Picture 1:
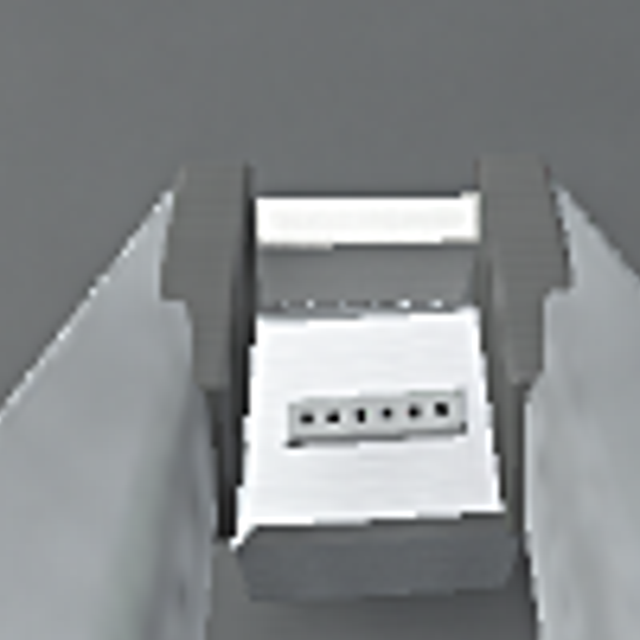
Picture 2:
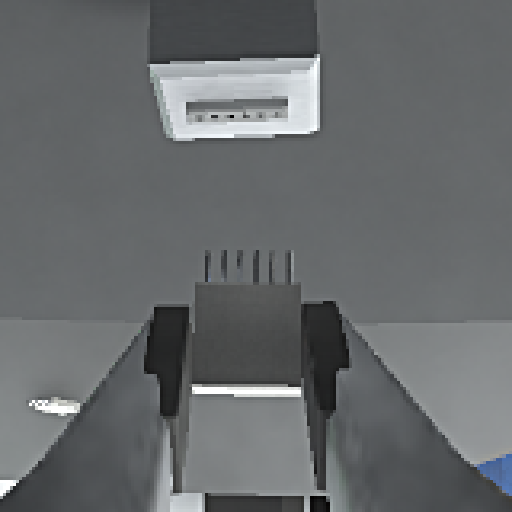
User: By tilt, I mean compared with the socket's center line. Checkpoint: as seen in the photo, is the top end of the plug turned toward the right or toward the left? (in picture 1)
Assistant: right

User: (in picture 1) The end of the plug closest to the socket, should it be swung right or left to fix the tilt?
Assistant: It should be swung right.

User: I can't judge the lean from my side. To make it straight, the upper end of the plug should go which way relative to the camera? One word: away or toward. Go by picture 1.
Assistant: away

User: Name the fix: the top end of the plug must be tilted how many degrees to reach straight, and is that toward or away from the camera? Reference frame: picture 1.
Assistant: 5 degrees away from the camera

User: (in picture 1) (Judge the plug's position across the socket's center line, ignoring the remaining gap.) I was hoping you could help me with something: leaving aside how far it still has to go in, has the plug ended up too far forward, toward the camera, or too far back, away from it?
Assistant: back

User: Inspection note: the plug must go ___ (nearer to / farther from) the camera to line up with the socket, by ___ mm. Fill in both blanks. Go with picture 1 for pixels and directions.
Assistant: Nearer to, 3.2 mm

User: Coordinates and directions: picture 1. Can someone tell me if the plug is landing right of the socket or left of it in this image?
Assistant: It's landing left of it.

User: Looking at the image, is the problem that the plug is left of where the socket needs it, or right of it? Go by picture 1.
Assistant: It's left of it.
